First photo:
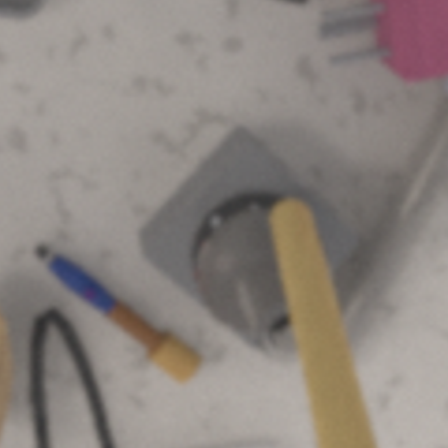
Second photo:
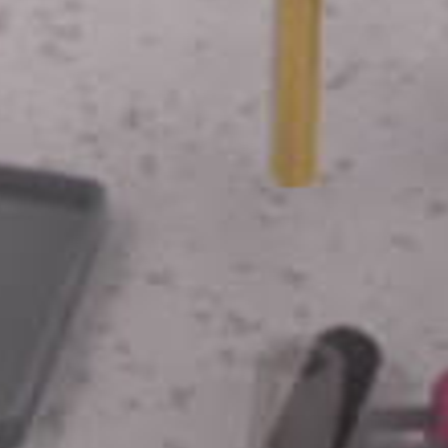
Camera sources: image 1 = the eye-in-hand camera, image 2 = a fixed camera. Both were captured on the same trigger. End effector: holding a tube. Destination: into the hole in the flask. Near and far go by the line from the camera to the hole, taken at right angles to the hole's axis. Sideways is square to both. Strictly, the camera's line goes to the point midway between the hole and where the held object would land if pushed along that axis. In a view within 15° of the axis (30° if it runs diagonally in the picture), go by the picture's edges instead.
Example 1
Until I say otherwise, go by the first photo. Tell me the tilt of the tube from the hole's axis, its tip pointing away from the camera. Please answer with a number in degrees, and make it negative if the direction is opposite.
0

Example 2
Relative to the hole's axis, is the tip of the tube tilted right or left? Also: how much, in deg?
right, 5°

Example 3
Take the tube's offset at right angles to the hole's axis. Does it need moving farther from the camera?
Yes.

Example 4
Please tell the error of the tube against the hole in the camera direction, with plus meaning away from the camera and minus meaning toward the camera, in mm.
-33 mm

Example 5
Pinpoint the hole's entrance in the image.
[289, 333]

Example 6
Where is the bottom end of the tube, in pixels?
[290, 218]

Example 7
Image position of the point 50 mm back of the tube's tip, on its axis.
[314, 311]

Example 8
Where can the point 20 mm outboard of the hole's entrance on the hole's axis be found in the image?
[303, 366]

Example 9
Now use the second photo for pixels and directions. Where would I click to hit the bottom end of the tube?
[292, 176]

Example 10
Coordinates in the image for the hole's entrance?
[301, 360]

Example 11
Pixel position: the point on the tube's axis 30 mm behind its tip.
[295, 48]

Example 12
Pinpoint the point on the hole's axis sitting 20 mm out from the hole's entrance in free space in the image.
[312, 276]

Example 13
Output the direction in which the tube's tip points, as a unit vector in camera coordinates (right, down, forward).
[0.12, 0.77, 0.62]

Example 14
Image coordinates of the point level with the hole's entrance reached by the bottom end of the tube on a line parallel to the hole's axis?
[282, 253]

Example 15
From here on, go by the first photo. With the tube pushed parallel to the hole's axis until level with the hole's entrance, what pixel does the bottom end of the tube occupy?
[277, 194]
